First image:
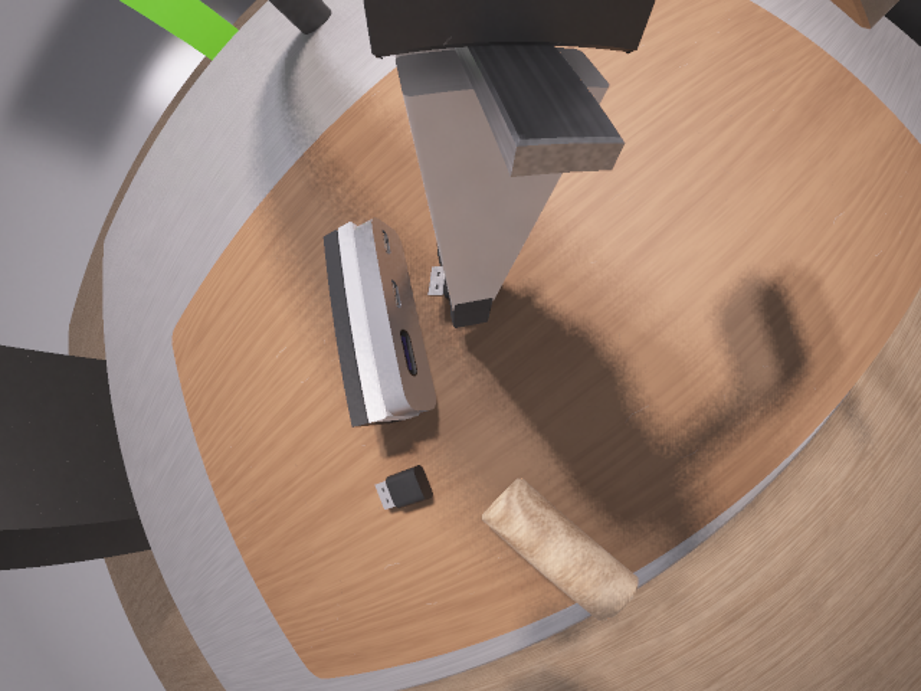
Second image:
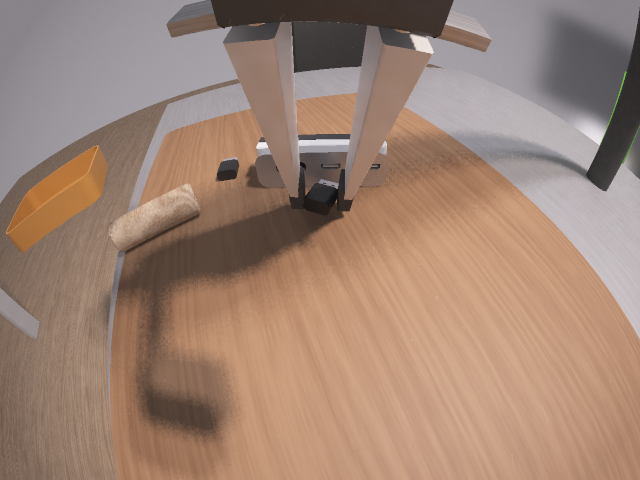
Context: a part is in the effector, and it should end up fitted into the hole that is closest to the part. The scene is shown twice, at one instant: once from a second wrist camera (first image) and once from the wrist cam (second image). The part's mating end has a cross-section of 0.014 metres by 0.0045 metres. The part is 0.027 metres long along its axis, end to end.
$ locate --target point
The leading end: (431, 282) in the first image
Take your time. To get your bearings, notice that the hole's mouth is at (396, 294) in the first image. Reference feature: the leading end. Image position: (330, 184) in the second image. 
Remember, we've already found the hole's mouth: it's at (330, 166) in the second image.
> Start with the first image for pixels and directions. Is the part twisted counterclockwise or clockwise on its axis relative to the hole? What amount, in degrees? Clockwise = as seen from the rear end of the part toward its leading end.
Clockwise, 4 deg
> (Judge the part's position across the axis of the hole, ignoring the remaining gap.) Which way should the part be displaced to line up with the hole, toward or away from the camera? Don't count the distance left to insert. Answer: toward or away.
toward
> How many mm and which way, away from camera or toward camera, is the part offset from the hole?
2.8 mm away from the camera.
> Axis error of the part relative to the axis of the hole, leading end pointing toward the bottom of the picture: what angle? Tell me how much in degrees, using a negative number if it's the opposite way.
-17
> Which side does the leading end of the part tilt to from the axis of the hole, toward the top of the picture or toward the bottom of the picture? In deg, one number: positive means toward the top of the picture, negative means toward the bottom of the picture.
17
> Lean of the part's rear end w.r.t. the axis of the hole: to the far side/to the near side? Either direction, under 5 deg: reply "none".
Near side
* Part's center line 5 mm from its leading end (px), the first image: (441, 281)
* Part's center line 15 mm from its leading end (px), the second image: (322, 195)
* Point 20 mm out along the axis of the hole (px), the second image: (330, 182)
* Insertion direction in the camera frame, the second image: [0.03, -0.74, 0.67]
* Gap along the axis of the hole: 17.9 mm
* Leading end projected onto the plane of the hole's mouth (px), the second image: (330, 170)
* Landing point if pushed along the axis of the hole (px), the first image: (400, 295)
